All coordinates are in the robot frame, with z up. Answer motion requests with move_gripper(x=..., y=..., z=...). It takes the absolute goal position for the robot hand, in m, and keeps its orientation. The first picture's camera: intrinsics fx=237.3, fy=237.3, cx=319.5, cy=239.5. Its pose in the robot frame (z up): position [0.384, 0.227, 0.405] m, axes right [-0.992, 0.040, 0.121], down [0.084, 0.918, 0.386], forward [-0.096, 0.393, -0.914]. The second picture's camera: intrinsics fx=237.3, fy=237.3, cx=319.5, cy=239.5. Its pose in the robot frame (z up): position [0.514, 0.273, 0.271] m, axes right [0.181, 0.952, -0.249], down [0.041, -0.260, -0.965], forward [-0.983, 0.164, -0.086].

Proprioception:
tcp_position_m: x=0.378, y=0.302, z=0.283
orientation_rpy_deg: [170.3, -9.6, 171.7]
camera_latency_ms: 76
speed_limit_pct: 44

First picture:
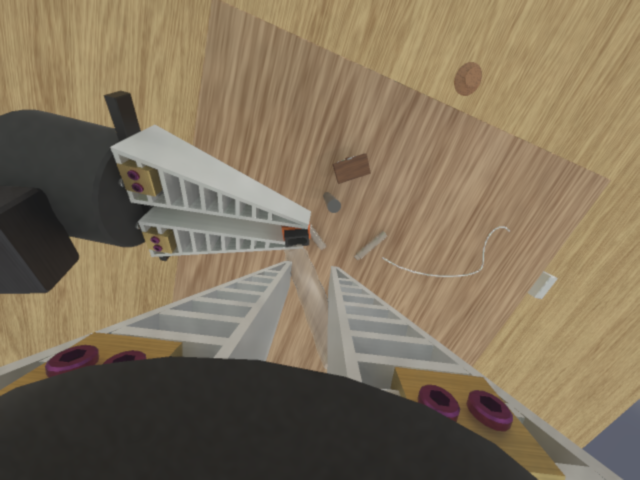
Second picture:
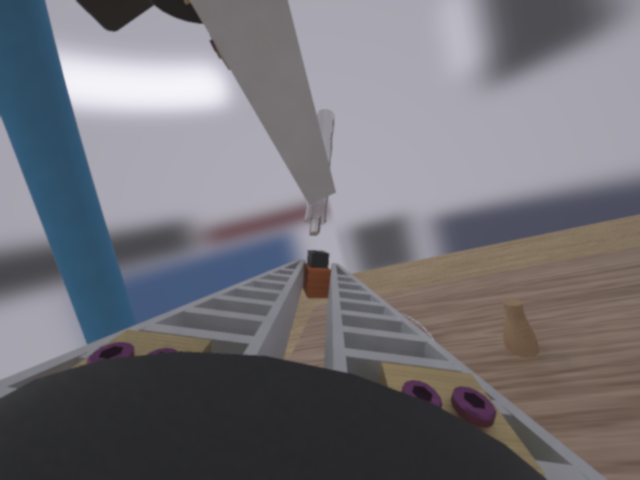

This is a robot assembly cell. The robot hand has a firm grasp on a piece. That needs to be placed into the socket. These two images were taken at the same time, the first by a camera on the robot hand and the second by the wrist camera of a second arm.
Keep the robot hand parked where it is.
move_gripper(x=0.378, y=0.302, z=0.283)
